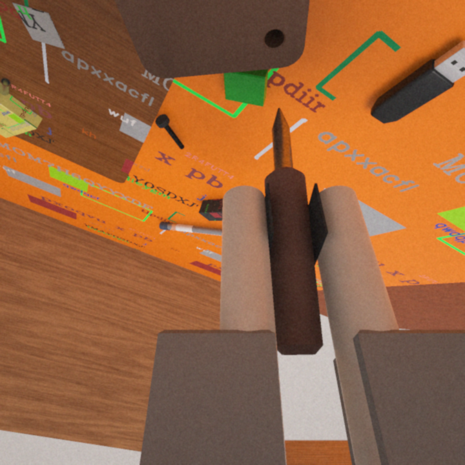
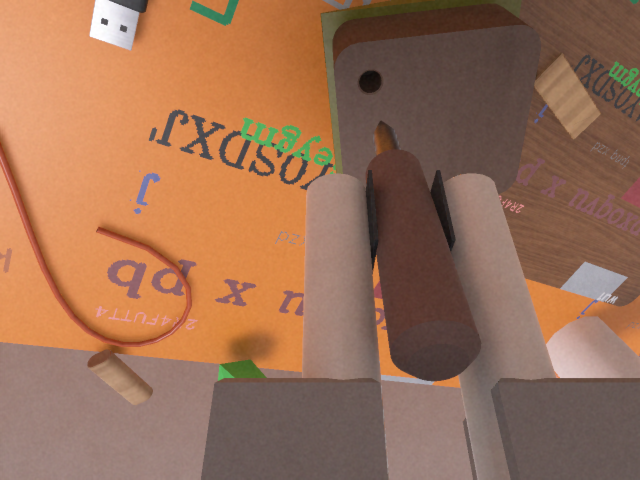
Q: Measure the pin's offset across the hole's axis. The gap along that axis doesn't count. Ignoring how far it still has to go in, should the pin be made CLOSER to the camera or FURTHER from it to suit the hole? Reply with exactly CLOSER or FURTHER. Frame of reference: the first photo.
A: CLOSER

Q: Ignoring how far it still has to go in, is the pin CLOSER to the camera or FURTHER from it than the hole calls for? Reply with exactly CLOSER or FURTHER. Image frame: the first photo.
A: FURTHER
